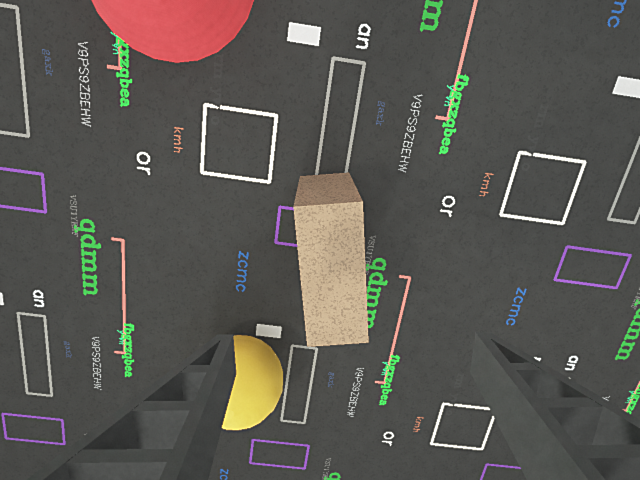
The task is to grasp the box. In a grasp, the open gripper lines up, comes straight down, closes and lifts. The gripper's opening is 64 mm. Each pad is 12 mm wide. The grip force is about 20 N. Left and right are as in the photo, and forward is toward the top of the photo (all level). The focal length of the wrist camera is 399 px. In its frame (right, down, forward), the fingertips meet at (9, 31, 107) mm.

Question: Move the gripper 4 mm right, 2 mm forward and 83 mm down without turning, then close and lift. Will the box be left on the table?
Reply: No

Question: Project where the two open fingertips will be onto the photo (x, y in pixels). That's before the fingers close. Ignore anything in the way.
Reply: (278, 244) and (415, 243)

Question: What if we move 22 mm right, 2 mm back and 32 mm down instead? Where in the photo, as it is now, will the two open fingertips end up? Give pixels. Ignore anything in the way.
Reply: (316, 303) and (500, 302)

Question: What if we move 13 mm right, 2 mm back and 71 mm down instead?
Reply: (295, 261) and (440, 261)

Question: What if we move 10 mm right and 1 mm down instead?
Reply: (273, 352) and (509, 350)
